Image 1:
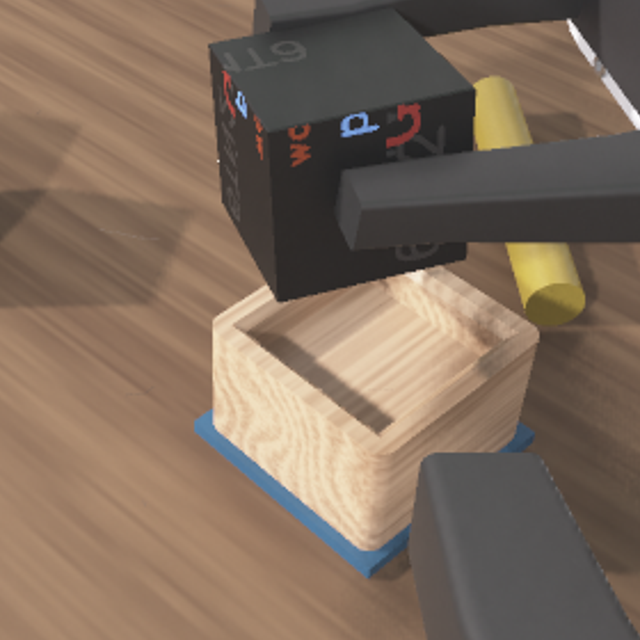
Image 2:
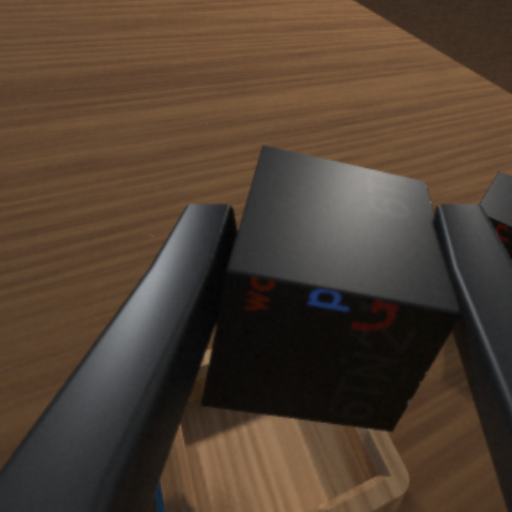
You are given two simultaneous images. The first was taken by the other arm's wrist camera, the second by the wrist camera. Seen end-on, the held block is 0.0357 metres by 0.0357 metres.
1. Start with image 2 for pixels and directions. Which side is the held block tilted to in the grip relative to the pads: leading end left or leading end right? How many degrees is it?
Left, 15°
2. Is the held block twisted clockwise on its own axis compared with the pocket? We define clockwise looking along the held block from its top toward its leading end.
Yes
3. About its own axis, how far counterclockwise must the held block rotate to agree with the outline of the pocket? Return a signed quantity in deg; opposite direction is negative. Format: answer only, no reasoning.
26
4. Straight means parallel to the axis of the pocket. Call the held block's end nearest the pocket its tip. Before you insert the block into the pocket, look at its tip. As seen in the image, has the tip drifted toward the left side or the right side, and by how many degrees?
The left side, 8 degrees
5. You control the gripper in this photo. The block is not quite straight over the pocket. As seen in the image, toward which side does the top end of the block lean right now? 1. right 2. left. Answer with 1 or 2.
1
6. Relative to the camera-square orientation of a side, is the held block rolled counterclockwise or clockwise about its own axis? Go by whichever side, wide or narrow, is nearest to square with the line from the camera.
Counterclockwise
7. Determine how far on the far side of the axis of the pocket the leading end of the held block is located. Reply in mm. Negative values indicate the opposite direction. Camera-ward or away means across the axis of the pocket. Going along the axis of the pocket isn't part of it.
7.2
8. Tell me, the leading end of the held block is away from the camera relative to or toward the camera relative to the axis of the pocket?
Away
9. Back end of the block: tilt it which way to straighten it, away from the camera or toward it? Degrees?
Toward the camera, 2°
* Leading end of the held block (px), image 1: (338, 231)
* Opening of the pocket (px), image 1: (374, 328)
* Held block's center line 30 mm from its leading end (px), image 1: (335, 86)
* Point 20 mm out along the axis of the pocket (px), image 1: (383, 253)
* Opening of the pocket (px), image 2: (271, 425)
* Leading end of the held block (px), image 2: (305, 337)
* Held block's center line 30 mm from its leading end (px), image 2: (341, 234)
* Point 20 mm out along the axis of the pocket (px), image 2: (275, 374)
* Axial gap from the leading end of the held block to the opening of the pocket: 22.9 mm
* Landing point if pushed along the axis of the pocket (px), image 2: (297, 396)
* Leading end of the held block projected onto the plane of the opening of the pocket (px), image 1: (331, 317)
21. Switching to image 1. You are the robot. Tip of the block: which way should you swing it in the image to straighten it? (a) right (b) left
b
